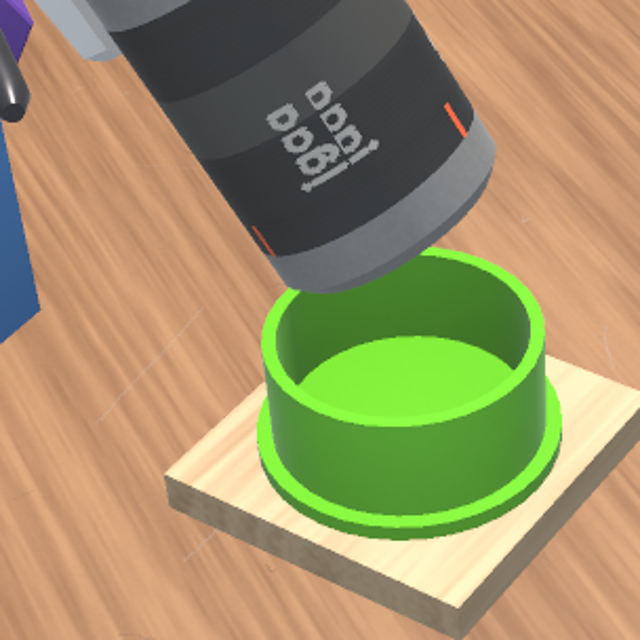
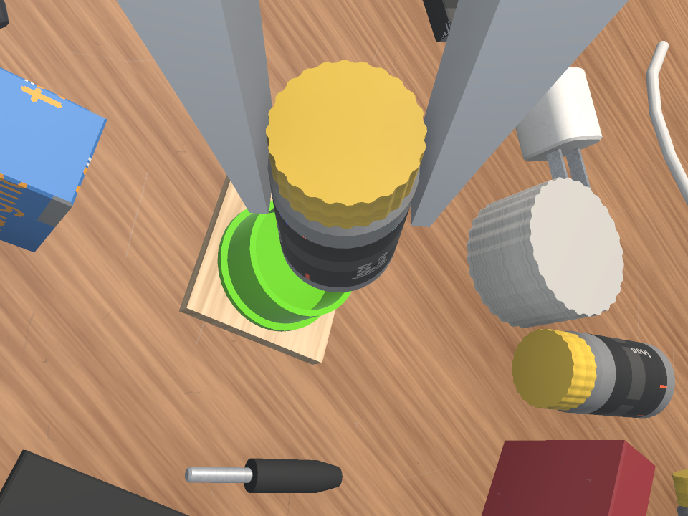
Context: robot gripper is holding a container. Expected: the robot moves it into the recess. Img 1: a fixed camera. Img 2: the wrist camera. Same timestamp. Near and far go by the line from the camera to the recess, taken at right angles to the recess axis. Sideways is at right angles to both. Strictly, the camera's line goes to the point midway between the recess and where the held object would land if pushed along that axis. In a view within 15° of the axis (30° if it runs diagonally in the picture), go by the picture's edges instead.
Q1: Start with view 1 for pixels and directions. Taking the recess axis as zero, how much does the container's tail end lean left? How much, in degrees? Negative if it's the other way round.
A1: 28
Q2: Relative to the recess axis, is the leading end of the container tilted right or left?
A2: right
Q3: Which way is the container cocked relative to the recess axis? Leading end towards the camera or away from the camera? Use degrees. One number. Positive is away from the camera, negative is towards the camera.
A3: -15
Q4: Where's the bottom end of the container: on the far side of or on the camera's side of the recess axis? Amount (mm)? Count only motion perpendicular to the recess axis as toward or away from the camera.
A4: 0 mm
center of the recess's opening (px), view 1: x=402, y=332
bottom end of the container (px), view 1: x=396, y=224
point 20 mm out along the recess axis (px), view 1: x=393, y=198
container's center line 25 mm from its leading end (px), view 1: x=279, y=48
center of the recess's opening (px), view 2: x=306, y=254
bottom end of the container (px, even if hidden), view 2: x=338, y=238
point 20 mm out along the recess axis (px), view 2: x=346, y=236
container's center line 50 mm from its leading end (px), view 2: x=344, y=153
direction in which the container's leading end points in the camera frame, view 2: [-0.03, 0.29, 0.96]
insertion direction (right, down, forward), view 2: [-0.55, 0.22, 0.81]
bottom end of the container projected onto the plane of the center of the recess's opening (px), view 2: x=306, y=252
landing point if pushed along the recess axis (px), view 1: x=404, y=330
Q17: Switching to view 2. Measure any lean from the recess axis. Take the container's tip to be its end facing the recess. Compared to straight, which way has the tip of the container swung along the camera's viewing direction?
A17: Away from the camera
